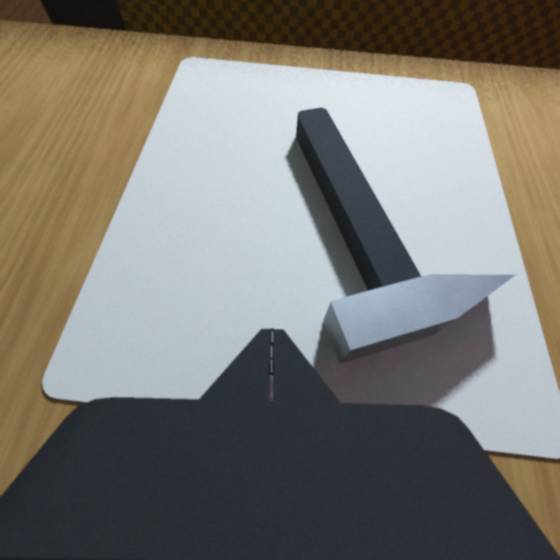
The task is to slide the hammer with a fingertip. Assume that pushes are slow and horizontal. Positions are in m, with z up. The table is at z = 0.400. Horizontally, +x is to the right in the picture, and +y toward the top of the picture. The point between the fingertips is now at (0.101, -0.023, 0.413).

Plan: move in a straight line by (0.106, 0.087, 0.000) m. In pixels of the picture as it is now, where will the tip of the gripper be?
(431, 211)

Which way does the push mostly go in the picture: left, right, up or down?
right

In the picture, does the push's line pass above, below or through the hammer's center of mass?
Above it

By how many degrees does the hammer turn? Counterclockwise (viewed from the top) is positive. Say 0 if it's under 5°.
-41
